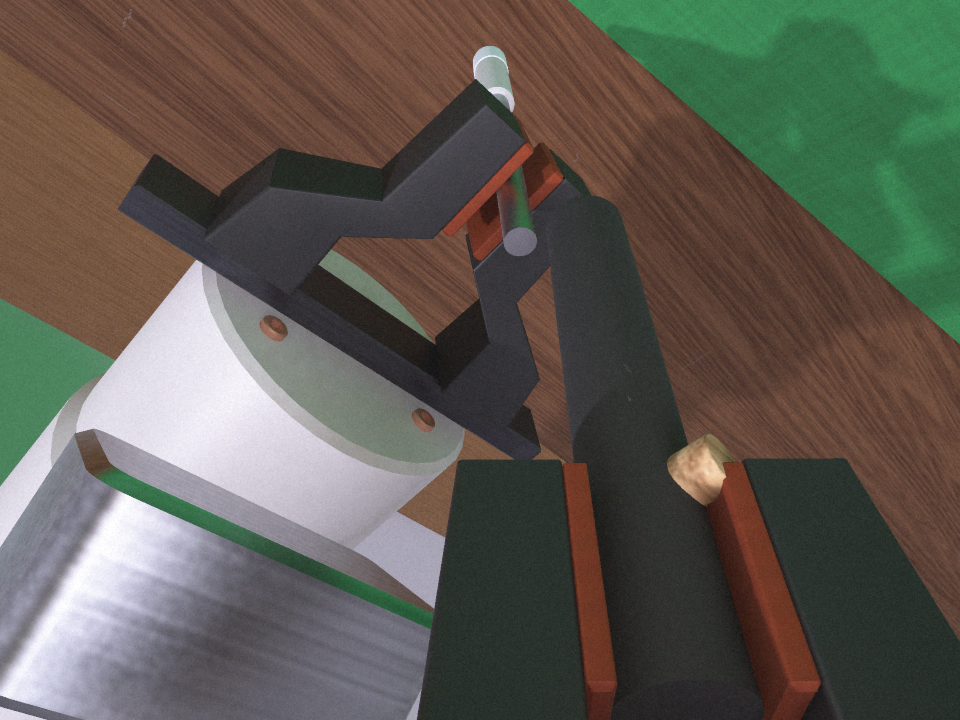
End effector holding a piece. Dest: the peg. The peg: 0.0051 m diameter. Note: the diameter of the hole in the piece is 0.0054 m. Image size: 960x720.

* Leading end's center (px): (584, 229)
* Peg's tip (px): (520, 242)
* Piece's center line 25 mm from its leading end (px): (605, 330)
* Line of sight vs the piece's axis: 30 deg
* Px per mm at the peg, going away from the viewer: 5.6
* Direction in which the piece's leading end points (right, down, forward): [0.01, -0.63, 0.77]
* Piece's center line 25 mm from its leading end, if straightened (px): (616, 333)
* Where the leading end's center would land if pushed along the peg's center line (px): (582, 221)
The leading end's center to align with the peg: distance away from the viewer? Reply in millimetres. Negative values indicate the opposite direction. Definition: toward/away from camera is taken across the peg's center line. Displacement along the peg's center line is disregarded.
1
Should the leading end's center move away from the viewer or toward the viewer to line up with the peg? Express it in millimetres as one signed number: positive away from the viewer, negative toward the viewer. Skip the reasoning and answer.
1
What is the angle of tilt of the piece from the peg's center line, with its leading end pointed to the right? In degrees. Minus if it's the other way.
3
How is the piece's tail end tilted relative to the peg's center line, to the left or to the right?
Left
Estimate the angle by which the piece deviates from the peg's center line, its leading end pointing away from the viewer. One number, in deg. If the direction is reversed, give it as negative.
2
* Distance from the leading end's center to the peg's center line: 10 mm
